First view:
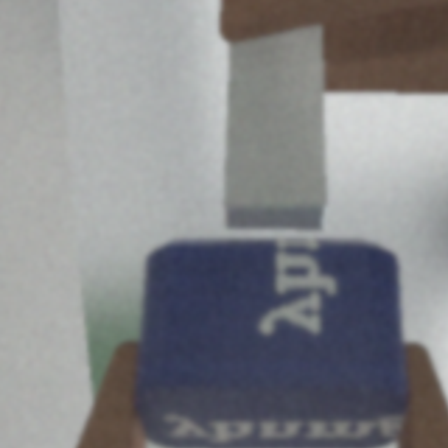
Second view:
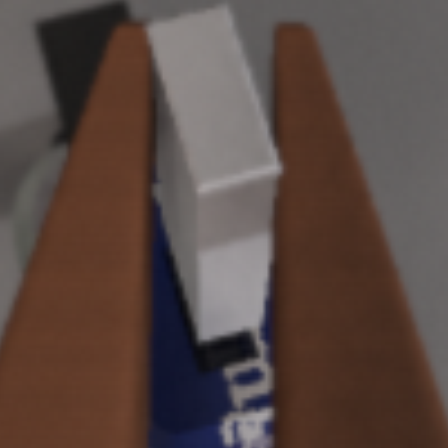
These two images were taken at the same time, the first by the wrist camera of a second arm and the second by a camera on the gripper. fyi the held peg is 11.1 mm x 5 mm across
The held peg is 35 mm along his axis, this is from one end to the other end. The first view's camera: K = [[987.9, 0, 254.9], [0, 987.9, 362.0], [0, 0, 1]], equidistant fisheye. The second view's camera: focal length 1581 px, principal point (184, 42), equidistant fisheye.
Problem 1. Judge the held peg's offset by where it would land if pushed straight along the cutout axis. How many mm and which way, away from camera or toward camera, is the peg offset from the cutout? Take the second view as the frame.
0.8 mm away from the camera.
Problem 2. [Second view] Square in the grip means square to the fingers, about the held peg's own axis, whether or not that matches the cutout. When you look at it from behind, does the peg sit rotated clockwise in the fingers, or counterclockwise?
counterclockwise
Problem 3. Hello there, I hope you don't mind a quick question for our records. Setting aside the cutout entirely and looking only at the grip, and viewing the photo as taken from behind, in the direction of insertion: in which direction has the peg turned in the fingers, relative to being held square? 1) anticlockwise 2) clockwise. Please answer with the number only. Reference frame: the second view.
1
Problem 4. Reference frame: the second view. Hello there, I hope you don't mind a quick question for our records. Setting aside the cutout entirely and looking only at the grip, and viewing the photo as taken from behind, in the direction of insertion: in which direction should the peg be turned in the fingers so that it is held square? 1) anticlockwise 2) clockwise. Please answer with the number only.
2
